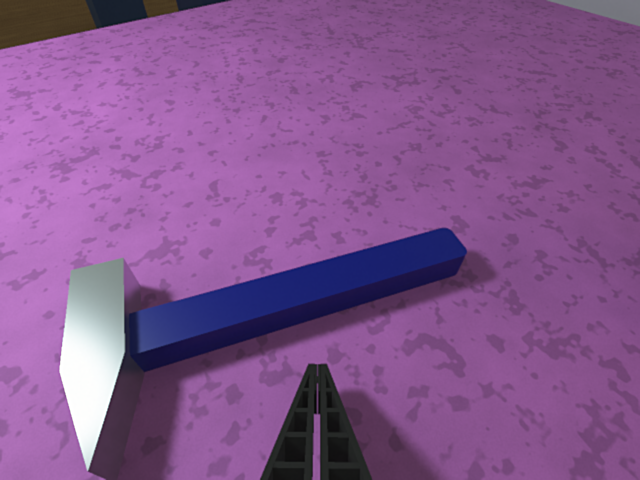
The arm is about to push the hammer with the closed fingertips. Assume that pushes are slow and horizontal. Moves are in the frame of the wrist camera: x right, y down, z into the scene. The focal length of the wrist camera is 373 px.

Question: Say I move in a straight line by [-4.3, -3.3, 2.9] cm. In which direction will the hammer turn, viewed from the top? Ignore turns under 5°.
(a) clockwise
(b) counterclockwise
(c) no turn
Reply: b

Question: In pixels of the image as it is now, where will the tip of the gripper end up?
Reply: [241, 296]

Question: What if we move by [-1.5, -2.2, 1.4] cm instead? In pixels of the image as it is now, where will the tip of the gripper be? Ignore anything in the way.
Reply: [288, 322]

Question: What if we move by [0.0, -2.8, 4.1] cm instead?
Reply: [318, 302]

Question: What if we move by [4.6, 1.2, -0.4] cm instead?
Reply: [414, 403]

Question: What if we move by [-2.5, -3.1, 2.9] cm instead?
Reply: [273, 301]
